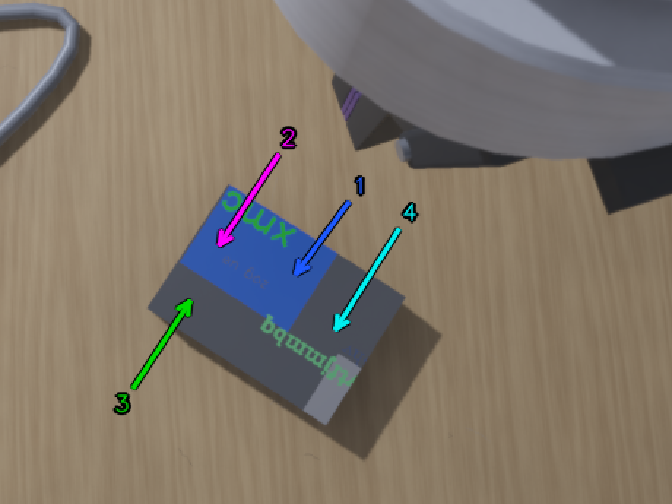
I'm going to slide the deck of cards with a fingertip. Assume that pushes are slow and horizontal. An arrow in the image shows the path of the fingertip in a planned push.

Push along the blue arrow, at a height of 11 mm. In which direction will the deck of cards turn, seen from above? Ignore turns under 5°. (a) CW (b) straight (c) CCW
b
